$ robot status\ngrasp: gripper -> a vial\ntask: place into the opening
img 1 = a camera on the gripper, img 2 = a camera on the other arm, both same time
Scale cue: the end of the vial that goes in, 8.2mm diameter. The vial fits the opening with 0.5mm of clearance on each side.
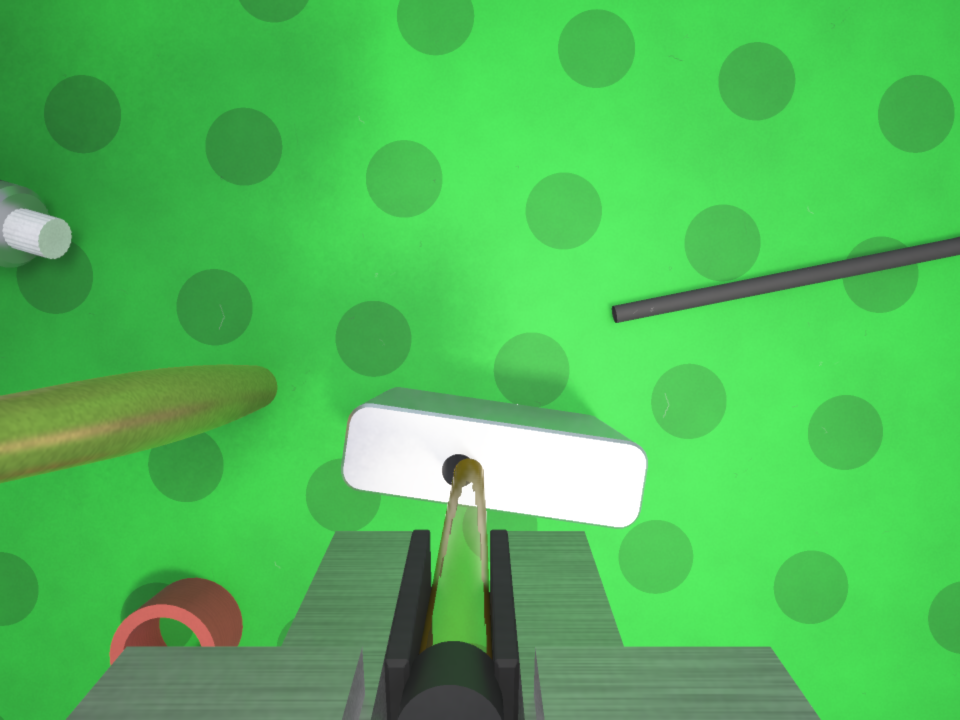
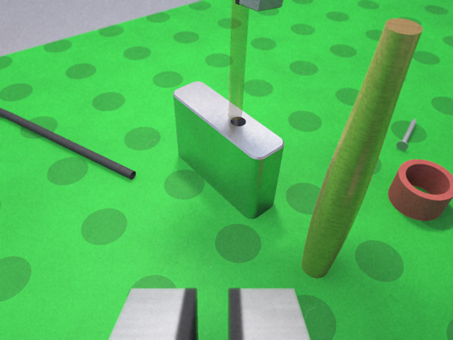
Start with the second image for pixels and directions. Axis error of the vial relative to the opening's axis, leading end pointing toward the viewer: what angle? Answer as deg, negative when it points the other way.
0
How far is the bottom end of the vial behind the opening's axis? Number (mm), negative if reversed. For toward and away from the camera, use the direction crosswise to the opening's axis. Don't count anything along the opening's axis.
+1.9
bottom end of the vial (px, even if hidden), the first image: (469, 472)
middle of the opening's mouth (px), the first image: (458, 470)
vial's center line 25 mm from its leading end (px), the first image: (467, 499)
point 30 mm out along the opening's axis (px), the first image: (453, 503)
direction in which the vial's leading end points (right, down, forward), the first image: [0.00, -0.03, 1.00]
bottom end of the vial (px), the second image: (234, 116)
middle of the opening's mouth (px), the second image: (238, 121)
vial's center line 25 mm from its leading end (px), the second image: (236, 80)
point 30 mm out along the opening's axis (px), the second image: (240, 77)
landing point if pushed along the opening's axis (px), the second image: (234, 119)
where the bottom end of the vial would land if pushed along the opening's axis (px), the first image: (469, 471)
